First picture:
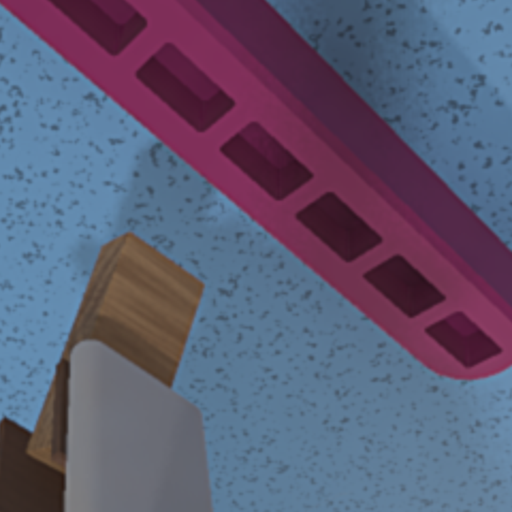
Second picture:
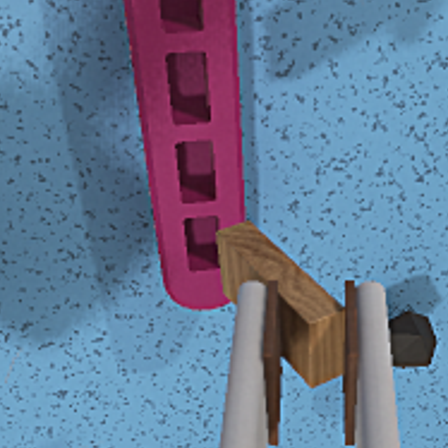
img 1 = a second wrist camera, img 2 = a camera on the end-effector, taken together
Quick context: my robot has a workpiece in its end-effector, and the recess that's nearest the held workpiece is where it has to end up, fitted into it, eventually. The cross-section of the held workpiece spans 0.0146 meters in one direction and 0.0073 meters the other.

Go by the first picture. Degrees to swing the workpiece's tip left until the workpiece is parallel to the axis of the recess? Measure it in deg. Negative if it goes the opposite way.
+9

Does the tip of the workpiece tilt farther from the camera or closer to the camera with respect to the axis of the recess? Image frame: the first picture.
Closer

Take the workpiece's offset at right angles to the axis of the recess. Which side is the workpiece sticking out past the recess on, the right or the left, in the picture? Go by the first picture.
left

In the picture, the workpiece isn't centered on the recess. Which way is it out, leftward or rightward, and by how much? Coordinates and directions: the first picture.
Leftward, 0.8 mm

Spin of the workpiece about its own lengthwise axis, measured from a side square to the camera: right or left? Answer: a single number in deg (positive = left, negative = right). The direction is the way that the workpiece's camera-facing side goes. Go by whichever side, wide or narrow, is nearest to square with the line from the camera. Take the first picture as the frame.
-28

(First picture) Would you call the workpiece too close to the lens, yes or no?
No

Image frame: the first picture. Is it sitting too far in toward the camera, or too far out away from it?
Too far out away from it

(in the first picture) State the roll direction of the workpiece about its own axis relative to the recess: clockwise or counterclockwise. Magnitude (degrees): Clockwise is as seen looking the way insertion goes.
Counterclockwise, 2°
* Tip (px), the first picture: (154, 264)
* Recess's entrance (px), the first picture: (185, 89)
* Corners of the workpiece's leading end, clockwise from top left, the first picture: (101, 245), (129, 230), (206, 284), (176, 296)
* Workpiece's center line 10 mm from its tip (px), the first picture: (133, 324)
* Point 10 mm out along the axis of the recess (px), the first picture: (179, 127)
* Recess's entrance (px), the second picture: (196, 172)
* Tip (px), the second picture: (236, 257)
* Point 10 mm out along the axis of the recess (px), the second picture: (202, 194)
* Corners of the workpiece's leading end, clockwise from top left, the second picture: (215, 230), (249, 219), (254, 281), (223, 293)
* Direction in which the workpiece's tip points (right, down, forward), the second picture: [-0.54, -0.56, 0.63]
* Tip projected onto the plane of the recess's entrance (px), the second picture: (210, 165)
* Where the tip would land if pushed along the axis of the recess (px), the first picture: (177, 107)

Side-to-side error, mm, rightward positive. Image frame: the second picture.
3.5 mm

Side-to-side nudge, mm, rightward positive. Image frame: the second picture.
-3.5 mm
